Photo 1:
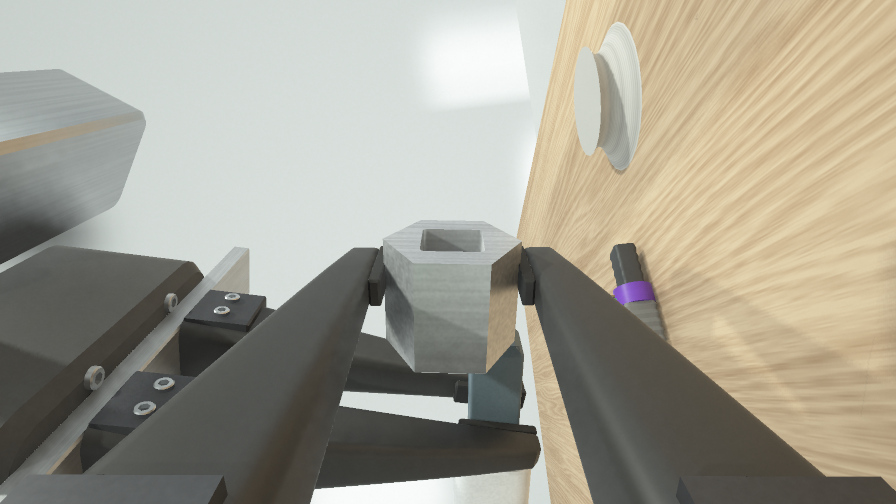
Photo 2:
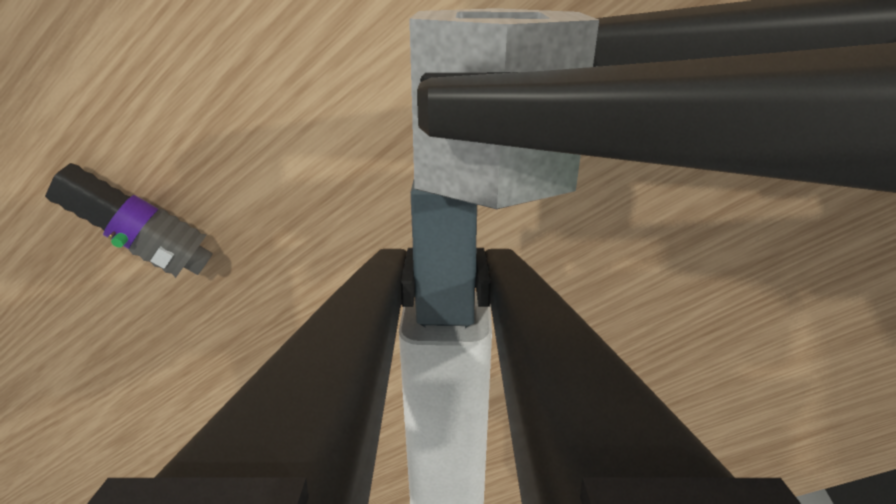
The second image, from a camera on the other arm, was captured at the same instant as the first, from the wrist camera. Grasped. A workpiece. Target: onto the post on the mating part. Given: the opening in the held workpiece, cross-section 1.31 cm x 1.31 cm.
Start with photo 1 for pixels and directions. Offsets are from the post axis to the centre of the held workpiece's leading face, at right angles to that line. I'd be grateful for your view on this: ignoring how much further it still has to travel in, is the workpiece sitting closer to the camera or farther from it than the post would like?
closer
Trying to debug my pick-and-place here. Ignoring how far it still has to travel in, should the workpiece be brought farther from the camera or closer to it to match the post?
Farther
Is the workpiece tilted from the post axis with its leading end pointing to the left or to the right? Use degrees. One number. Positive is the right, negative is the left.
-1
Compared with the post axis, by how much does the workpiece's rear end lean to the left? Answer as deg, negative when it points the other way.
-1
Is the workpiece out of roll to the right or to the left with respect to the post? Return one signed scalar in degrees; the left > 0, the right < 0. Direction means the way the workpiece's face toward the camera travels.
0
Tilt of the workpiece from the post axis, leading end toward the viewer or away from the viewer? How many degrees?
0°
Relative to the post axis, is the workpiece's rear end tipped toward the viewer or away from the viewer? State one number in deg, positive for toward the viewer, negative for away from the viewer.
0
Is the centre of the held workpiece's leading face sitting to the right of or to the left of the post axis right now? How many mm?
10.9 mm left
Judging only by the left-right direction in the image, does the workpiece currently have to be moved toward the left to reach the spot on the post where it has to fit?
No
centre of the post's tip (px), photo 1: x=496, y=336
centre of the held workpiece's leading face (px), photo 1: x=450, y=340
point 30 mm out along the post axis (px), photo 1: x=501, y=221
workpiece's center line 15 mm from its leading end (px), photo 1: x=451, y=281
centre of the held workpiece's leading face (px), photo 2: x=492, y=175
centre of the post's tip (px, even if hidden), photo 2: x=445, y=172
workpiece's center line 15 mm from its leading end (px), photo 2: x=497, y=84
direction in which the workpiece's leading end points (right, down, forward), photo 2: [0.00, 0.87, 0.49]
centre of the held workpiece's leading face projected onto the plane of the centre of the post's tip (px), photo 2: x=491, y=196
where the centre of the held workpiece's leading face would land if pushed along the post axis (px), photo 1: x=450, y=355
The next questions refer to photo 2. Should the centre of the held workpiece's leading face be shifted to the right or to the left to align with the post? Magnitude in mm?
8.7 mm left
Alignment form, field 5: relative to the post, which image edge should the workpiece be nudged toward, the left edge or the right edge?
Left edge
